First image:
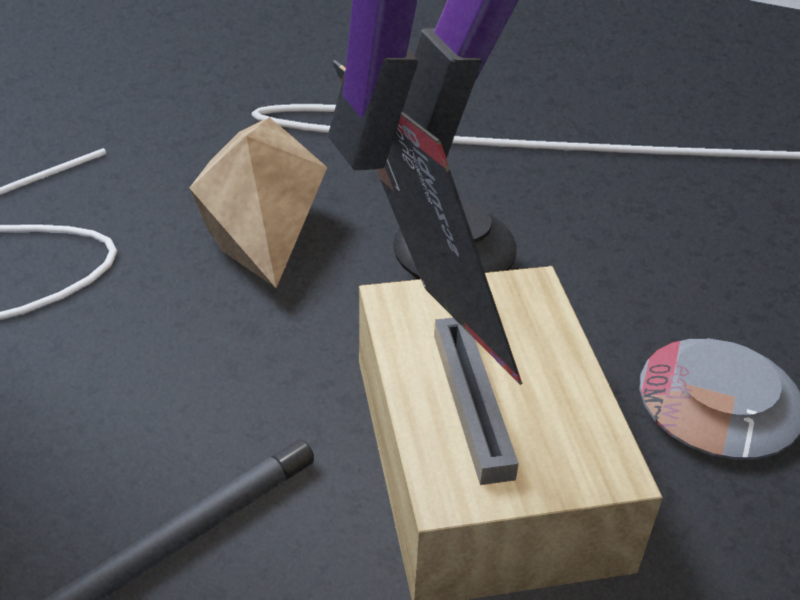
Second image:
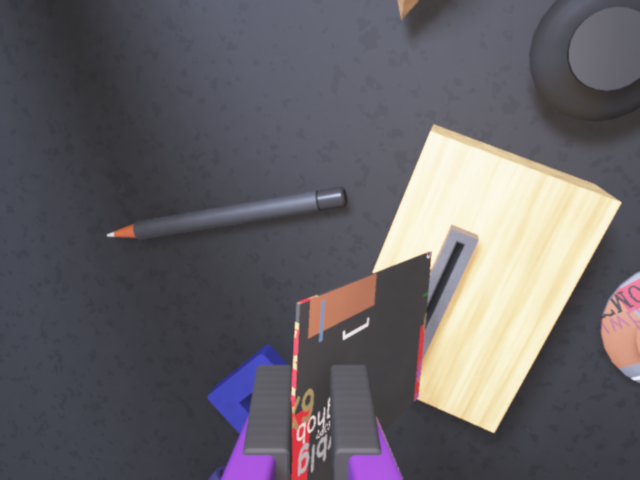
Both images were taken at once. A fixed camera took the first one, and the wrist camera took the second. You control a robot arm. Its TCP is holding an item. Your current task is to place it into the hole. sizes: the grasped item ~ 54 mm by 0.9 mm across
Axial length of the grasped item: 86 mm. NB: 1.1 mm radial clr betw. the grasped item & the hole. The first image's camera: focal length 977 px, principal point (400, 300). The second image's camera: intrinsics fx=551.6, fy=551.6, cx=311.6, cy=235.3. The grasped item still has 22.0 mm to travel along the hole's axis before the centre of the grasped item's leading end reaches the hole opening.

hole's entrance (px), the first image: (473, 386)
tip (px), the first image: (470, 333)
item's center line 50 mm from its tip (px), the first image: (423, 209)
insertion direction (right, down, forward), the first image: [-0.03, 0.75, 0.66]
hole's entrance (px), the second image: (431, 307)
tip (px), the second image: (424, 325)
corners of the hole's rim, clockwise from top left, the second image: (457, 242), (464, 245), (408, 366), (401, 363)
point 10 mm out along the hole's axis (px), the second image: (430, 317)
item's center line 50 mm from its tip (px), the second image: (362, 369)
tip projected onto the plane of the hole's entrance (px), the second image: (426, 302)
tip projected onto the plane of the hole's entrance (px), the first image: (465, 384)
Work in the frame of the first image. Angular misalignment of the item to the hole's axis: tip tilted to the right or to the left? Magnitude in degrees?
right, 18°
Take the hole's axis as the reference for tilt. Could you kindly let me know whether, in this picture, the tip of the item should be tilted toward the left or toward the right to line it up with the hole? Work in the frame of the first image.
The tip should be tilted toward the left.
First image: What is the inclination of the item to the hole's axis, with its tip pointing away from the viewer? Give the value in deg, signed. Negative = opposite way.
6
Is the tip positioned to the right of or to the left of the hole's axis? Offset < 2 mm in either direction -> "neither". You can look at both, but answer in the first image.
left
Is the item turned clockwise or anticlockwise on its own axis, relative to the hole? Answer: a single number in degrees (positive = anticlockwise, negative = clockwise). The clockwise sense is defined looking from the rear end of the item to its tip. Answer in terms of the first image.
19
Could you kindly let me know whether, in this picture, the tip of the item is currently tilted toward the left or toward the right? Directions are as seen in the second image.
The tip is tilted toward the right.
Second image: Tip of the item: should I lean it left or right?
Left.
